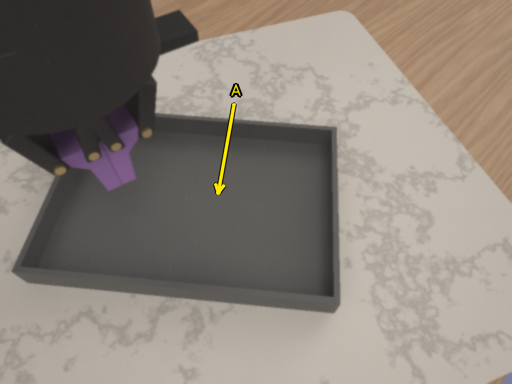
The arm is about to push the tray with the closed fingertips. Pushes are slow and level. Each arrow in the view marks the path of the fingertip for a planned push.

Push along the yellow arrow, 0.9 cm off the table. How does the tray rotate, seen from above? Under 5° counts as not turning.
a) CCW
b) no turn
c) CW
c

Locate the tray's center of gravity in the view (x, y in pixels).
[196, 201]
